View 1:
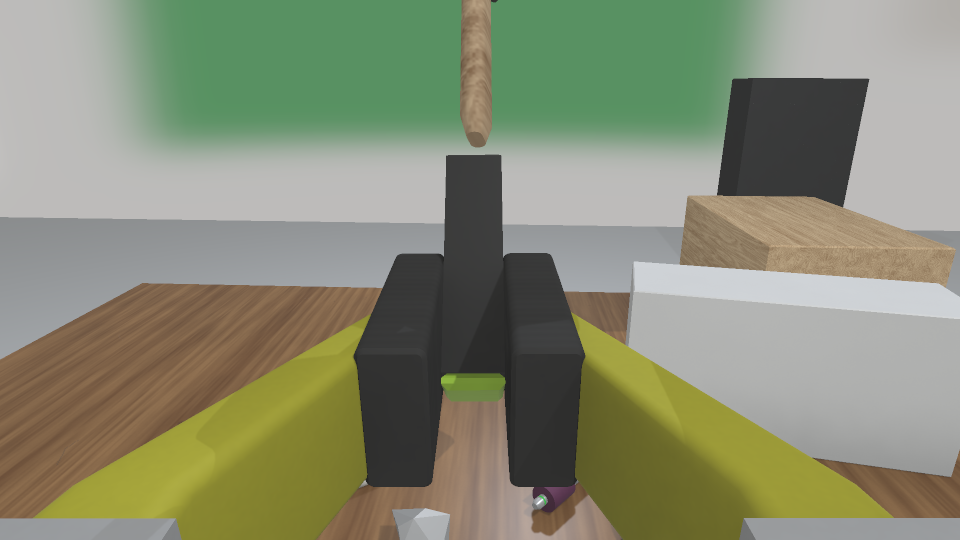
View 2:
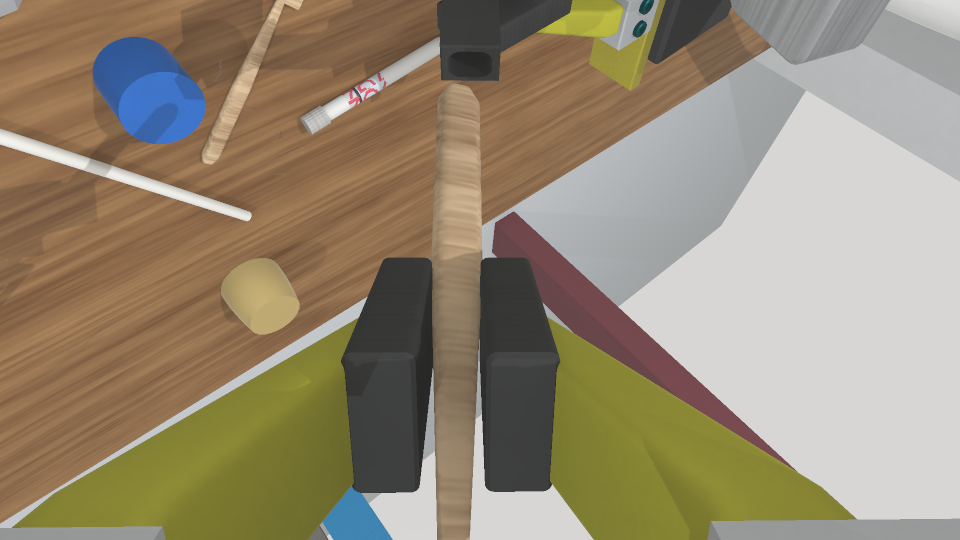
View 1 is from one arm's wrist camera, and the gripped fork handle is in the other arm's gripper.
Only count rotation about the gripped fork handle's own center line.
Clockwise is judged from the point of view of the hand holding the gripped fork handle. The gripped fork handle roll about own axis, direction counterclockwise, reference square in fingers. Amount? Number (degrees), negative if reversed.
-16
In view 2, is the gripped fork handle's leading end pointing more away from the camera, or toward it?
away
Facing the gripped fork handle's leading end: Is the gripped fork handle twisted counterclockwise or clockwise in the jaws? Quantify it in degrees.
counterclockwise, 16°
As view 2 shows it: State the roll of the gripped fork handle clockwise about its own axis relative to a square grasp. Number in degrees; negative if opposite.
16
